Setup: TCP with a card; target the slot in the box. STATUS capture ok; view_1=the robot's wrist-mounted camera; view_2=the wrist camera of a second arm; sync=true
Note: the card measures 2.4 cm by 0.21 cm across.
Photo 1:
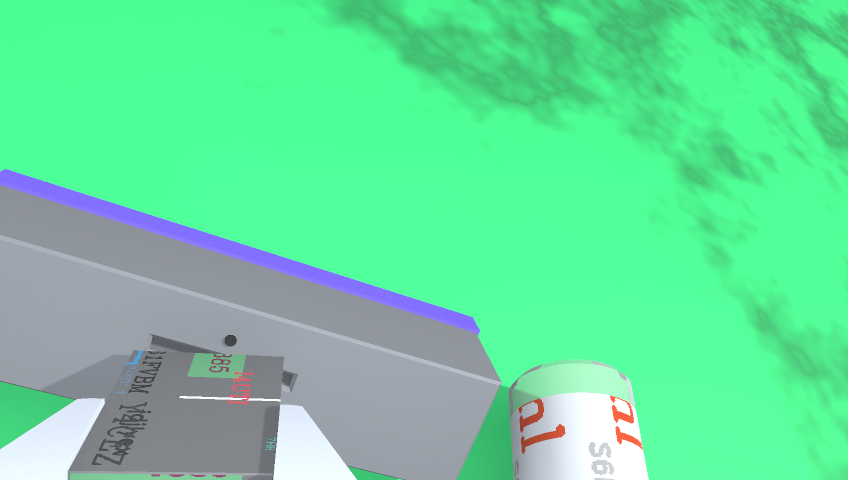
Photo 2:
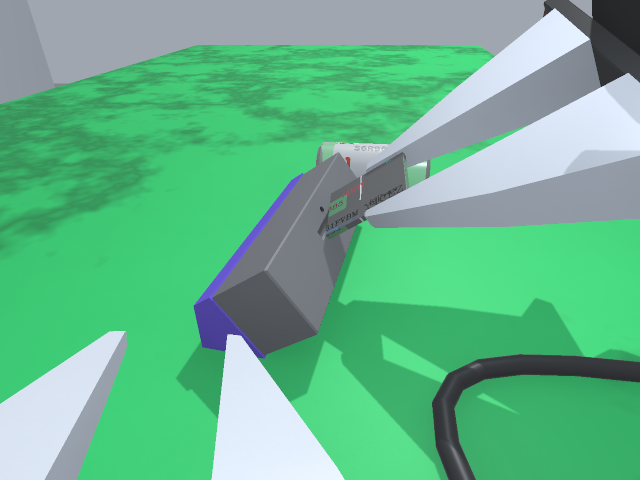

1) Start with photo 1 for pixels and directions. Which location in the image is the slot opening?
[222, 364]
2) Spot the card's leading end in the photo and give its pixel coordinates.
[210, 358]
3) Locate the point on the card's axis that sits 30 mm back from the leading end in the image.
[176, 470]
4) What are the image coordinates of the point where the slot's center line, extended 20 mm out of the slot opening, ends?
[204, 429]
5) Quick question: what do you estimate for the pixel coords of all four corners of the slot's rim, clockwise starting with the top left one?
[151, 338], [293, 376], [288, 388], [147, 350]
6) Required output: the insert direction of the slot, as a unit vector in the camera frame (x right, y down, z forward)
[-0.15, -0.30, 0.94]
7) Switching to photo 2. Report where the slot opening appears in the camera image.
[328, 219]
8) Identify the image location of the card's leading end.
[330, 215]
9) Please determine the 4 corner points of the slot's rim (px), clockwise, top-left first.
[333, 202], [337, 207], [323, 238], [318, 232]
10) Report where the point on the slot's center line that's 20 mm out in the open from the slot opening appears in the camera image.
[373, 194]
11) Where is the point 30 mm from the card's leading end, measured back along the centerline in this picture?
[401, 175]
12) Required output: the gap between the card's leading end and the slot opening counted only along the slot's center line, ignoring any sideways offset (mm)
2 mm
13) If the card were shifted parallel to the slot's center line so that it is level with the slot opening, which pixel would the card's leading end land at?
[324, 218]
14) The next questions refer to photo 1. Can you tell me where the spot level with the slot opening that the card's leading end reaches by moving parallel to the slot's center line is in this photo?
[212, 351]
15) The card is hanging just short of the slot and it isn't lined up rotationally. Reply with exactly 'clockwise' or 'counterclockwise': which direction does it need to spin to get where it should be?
clockwise
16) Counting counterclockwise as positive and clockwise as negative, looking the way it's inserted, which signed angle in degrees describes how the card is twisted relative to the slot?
15°
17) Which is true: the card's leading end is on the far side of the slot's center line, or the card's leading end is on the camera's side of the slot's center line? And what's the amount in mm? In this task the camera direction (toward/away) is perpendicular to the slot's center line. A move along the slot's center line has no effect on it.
Camera's side, 2 mm
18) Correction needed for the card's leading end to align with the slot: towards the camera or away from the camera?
Away
